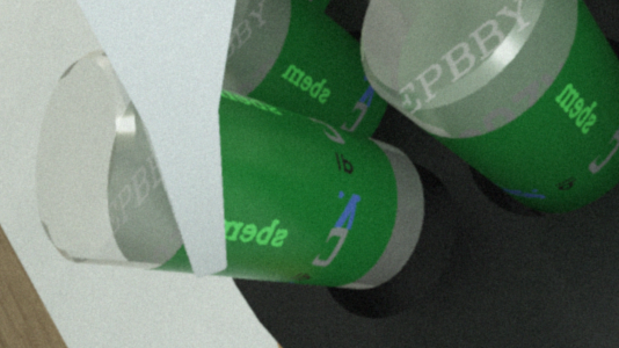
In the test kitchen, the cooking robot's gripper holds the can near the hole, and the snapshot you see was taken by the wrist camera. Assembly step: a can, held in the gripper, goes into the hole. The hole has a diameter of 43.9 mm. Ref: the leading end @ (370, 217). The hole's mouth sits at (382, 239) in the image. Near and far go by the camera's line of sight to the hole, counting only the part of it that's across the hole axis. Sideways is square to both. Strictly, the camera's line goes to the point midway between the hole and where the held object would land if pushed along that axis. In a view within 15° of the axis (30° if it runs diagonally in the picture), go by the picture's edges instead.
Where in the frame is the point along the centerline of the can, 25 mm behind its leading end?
(296, 201)
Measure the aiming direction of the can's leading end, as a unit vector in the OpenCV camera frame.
[0.72, 0.03, 0.69]
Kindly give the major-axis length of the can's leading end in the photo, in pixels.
130
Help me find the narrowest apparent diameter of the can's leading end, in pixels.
94
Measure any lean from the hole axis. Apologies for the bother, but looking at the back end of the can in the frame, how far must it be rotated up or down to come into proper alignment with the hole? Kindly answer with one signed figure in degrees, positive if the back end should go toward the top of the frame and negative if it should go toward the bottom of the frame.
+10°
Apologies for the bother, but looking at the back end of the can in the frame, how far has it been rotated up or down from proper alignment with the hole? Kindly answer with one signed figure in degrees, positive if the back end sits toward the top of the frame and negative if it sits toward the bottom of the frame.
-10°
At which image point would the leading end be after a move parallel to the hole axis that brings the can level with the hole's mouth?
(401, 232)
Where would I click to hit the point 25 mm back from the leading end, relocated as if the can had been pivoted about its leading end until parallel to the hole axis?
(306, 185)
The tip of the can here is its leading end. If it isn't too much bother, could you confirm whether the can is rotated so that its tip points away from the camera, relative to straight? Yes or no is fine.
No
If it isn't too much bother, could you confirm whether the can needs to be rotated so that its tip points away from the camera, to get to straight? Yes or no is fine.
Yes
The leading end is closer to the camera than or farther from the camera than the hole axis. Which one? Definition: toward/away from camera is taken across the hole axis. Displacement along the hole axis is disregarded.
Closer
